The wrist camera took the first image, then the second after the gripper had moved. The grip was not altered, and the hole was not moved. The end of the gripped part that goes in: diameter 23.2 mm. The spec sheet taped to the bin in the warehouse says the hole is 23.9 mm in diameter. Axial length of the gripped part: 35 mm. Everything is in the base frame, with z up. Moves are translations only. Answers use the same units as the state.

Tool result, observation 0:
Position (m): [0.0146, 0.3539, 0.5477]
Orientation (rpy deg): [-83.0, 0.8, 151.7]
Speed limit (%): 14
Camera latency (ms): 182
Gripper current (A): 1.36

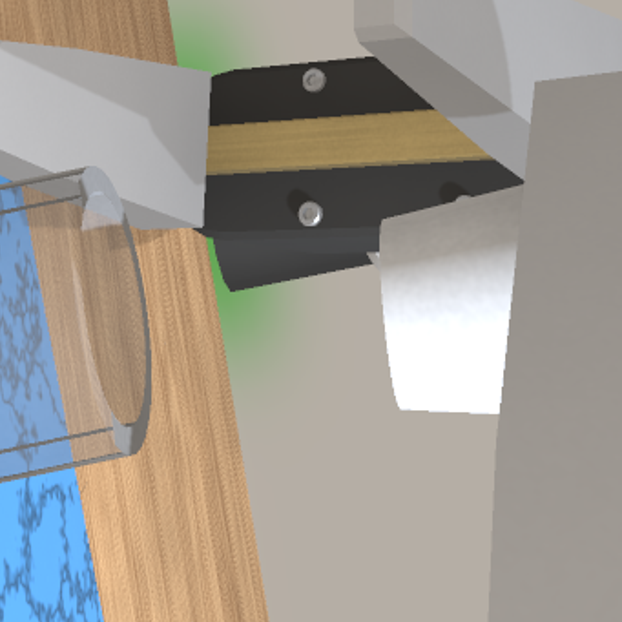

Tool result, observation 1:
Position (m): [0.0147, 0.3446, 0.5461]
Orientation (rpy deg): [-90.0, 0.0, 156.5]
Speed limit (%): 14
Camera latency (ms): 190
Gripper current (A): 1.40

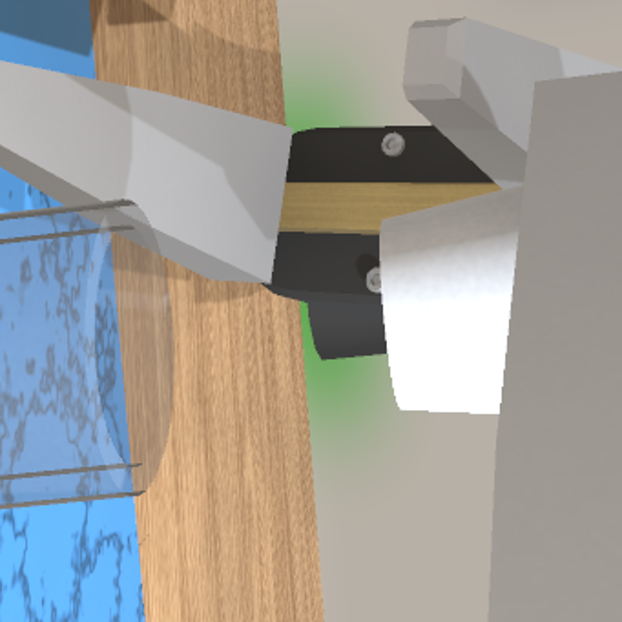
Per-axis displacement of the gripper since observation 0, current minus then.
[0.0001, -0.0093, -0.0016]
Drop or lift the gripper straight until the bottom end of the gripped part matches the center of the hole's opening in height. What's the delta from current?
[0.0000, 0.0000, -0.0269]
